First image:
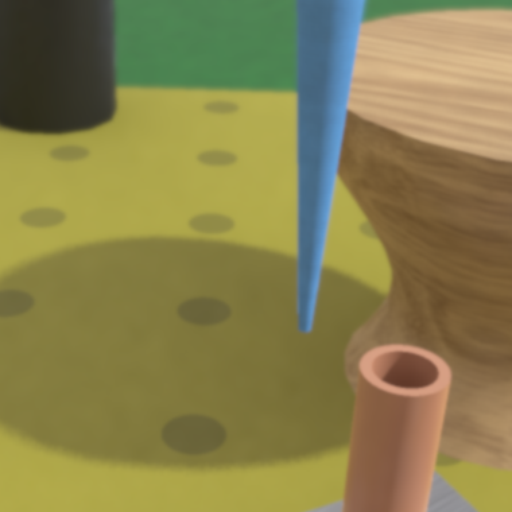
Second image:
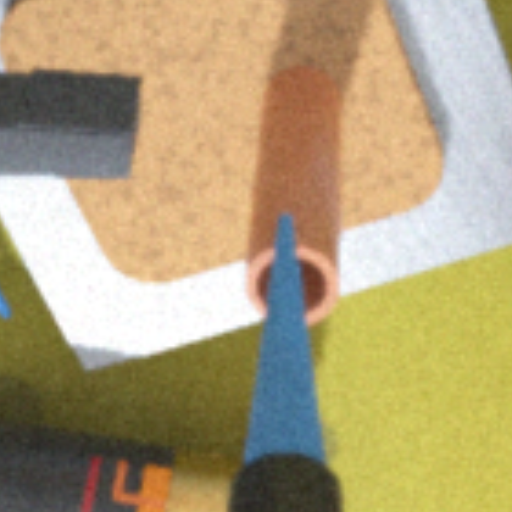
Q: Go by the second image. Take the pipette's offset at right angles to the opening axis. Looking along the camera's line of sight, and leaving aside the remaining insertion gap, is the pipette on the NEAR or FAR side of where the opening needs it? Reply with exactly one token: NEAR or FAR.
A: NEAR

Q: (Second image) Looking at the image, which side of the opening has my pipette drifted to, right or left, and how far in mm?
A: Left, 1.3 mm

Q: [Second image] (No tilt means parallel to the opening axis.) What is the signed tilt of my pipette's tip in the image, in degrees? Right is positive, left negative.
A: -2.2°

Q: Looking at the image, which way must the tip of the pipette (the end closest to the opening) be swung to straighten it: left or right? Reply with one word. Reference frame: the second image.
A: right

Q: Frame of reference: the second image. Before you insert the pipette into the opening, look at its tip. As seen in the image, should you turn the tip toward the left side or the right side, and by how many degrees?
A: The right side, 2.2 degrees
